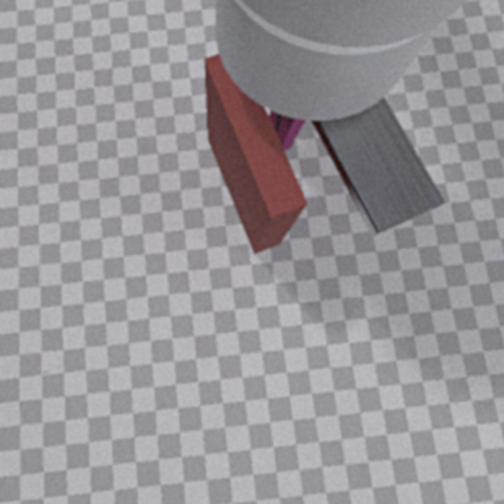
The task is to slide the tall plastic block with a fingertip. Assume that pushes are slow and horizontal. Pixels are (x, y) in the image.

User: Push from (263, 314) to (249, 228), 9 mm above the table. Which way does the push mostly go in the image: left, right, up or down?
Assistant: up

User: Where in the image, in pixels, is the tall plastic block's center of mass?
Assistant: (247, 165)

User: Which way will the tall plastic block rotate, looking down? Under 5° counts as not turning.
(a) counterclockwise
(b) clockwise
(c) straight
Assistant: c
